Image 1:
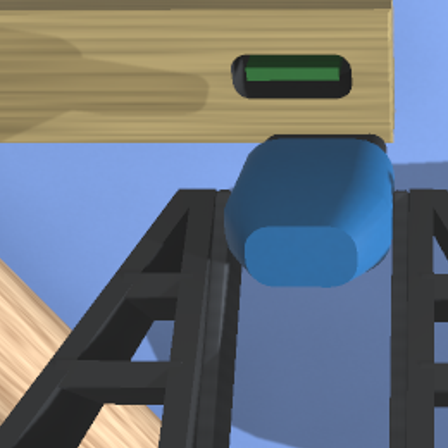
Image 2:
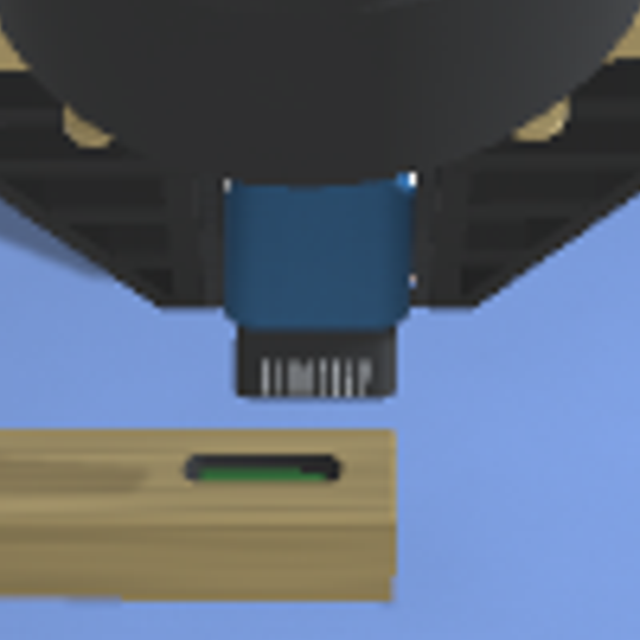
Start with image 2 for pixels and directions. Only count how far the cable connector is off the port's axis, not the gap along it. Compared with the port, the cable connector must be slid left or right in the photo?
Left
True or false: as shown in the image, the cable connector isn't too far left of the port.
True
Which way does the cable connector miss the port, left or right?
right
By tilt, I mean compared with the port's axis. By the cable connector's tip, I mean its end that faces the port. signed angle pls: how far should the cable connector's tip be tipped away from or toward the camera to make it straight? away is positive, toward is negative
+9°
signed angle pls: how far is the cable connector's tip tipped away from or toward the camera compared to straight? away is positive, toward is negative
-9°
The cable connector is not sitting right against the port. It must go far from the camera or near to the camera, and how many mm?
Far from the camera, by 5 mm.
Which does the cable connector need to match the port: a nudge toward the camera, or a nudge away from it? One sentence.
It needs a nudge away from the camera.
